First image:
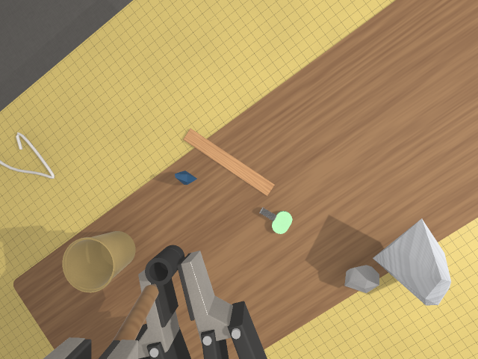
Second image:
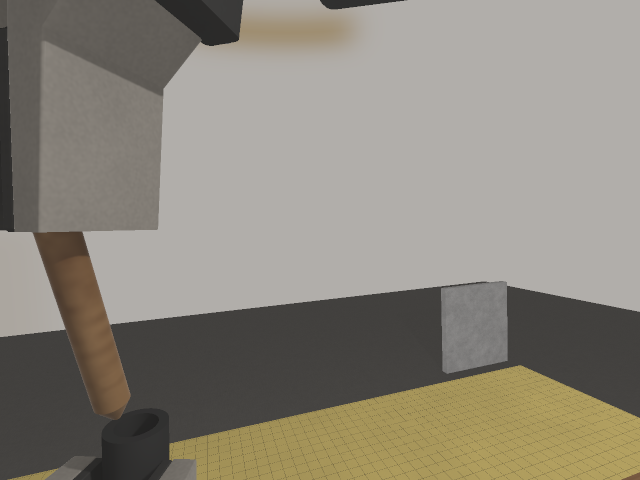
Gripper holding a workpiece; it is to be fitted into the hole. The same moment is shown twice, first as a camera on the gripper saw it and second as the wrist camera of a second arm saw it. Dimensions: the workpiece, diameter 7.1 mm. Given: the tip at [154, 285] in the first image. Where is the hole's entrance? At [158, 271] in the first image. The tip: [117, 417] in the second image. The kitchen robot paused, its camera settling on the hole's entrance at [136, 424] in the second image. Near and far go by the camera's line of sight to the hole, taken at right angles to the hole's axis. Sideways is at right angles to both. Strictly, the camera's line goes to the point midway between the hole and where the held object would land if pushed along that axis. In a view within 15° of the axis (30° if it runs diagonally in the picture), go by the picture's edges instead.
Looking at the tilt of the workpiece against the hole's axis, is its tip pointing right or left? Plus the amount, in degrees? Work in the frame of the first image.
0°
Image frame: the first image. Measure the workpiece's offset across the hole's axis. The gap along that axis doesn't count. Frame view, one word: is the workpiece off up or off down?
down
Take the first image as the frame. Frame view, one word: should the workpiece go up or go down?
up
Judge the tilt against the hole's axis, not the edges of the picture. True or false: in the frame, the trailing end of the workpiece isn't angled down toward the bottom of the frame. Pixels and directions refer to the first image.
False
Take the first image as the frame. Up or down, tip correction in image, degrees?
Down 15°
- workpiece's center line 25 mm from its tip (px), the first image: [130, 329]
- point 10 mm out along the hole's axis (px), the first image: [150, 280]
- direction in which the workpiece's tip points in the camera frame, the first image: [0.05, -0.28, 0.96]
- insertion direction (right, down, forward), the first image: [0.05, -0.02, 1.00]
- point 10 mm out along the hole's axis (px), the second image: [135, 382]
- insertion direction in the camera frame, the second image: [-0.01, 1.00, 0.05]
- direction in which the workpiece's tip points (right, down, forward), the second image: [0.07, 0.95, 0.30]
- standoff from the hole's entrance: 4.4 mm
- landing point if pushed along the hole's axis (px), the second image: [117, 436]
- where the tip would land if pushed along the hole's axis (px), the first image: [157, 281]
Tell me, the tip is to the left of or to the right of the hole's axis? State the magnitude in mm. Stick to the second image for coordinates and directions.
left, 3.8 mm
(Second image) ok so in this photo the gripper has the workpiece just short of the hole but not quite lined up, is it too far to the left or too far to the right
too far to the left
